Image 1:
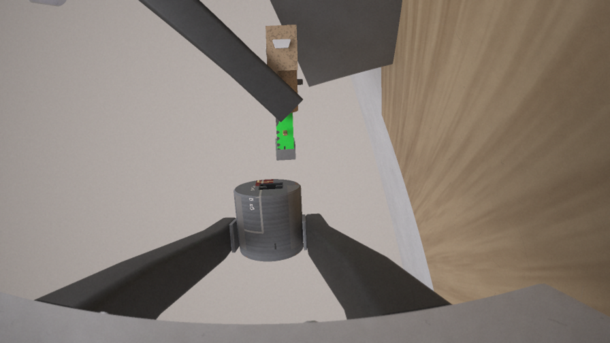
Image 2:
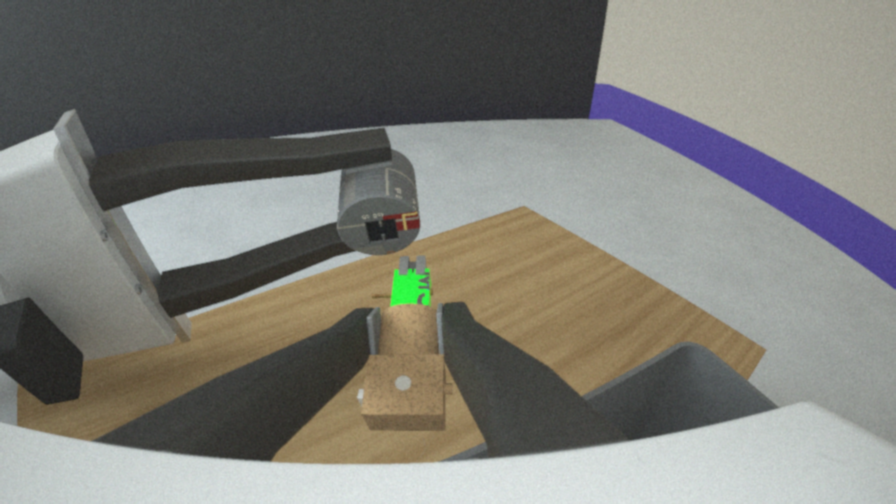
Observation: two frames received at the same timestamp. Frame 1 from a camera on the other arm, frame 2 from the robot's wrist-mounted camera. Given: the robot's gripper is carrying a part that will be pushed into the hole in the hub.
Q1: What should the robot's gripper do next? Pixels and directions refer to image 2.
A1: Swing the part's tail end 7.1 degrees right, pivoting on its tip. Move the part 12 mm left and 7 mm toward the camera. Then push it straight in.
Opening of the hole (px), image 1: [271, 186]
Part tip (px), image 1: [285, 157]
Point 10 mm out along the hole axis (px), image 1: [269, 165]
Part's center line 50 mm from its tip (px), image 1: [281, 58]
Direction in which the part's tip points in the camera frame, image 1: [0.03, 0.94, 0.33]
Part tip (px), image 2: [414, 263]
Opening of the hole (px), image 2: [382, 231]
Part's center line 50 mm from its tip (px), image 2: [406, 380]
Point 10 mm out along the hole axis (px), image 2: [382, 249]
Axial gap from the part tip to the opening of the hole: 12 mm
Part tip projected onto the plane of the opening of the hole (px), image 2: [411, 241]
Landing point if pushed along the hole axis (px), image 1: [287, 179]
